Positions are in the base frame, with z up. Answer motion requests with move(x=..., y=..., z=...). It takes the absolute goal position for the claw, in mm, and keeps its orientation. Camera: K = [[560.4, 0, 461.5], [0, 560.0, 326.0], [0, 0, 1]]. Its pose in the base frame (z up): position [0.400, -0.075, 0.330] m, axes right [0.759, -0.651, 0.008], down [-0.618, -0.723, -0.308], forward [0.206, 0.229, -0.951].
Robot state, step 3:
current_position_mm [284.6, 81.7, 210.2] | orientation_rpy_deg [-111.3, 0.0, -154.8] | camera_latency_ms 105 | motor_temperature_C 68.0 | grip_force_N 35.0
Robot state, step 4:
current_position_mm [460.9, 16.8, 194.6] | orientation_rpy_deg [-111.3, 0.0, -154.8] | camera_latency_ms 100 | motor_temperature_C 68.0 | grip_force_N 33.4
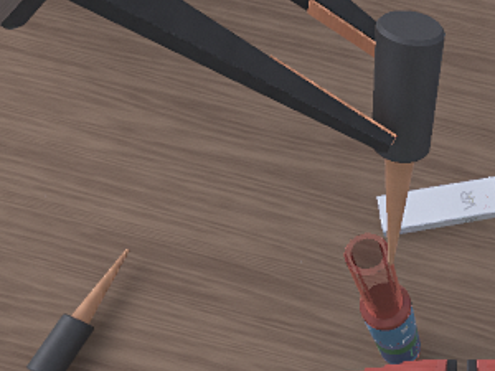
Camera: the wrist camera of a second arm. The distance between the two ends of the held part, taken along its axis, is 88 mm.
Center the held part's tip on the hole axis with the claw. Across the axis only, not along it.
move(x=456.8, y=26.7, z=194.6)

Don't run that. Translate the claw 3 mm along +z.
move(x=460.9, y=16.8, z=197.6)
